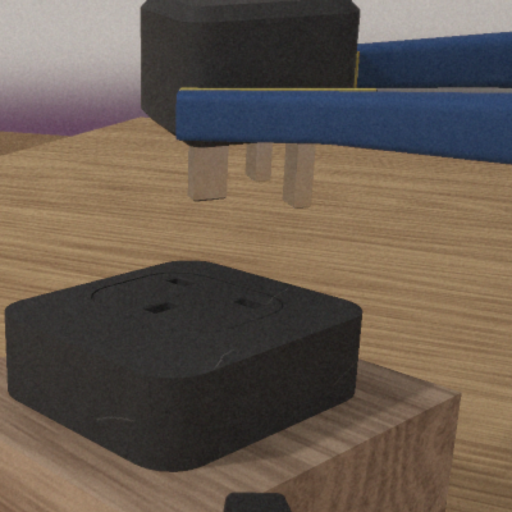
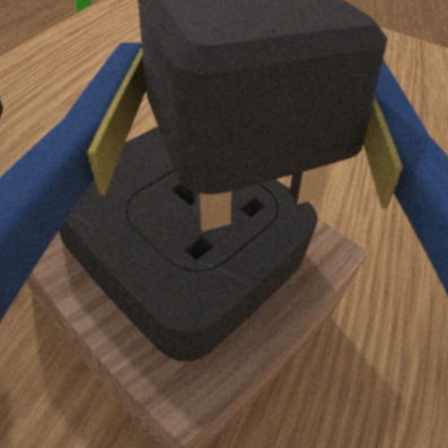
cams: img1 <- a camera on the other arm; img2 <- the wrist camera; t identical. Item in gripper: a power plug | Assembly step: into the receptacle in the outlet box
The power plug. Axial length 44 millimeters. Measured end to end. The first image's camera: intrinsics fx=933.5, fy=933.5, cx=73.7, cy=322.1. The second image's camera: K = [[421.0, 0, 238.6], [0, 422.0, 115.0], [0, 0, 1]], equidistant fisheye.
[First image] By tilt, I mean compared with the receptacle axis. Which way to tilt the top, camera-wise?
Away from the camera.
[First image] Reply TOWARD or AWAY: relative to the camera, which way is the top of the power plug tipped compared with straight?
TOWARD
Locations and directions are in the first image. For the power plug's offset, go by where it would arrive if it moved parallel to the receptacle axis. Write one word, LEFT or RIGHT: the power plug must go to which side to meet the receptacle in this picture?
LEFT
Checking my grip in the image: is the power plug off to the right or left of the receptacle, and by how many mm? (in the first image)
Right, 11 mm
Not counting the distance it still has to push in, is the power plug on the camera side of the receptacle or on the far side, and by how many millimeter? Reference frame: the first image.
On the far side, 9 mm.
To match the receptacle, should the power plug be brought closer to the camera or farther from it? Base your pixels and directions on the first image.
Closer
